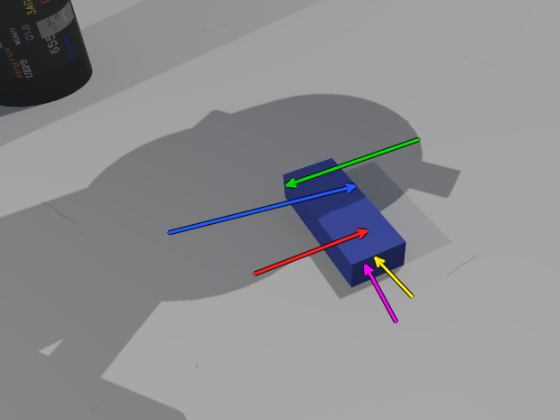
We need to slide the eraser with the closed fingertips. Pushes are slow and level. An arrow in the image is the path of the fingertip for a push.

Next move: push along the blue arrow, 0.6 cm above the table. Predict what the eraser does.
It slides, and turns clockwise by about 55° (seen from above).
